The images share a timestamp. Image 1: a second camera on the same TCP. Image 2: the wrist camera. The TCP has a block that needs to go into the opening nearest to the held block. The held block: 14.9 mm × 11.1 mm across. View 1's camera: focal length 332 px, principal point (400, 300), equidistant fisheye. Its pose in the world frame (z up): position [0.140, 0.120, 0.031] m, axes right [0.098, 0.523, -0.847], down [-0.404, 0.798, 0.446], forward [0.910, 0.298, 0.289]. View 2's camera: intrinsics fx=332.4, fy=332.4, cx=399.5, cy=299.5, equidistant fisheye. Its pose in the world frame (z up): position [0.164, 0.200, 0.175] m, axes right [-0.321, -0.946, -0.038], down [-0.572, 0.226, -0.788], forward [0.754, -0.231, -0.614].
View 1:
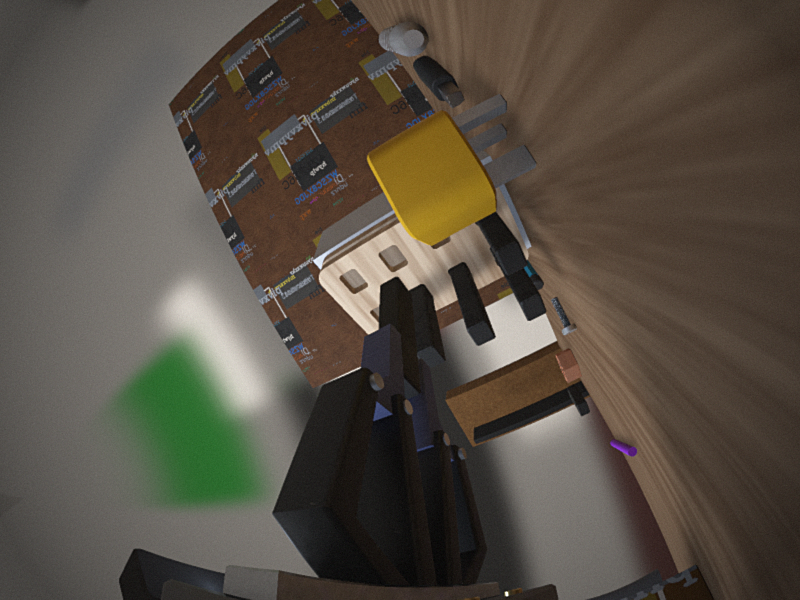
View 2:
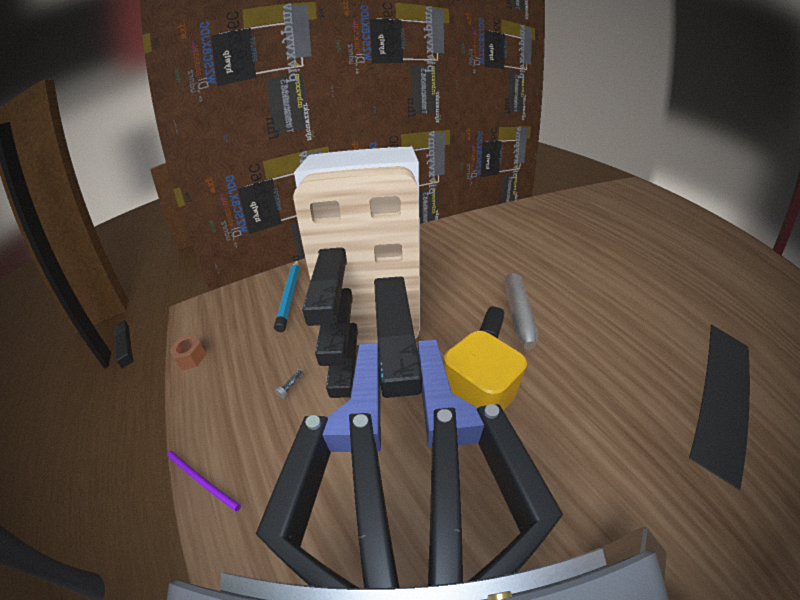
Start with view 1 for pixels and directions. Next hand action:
Swing the block's back end 2 degrees farther from the camera, pivoting on its tip. Then push it straight in.
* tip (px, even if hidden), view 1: (396, 290)
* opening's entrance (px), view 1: (393, 258)
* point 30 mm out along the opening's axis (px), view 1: (395, 288)
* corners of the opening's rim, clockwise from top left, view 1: (376, 254), (394, 243), (409, 263), (391, 273)
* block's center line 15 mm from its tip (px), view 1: (396, 307)
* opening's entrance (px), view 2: (388, 253)
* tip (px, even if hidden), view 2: (389, 285)
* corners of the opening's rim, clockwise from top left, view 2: (373, 245), (402, 243), (402, 262), (375, 263)
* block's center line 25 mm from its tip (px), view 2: (393, 318)
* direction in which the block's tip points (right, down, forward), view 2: [-0.09, -0.61, 0.79]
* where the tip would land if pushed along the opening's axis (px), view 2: (388, 254)
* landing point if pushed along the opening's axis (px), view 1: (393, 258)
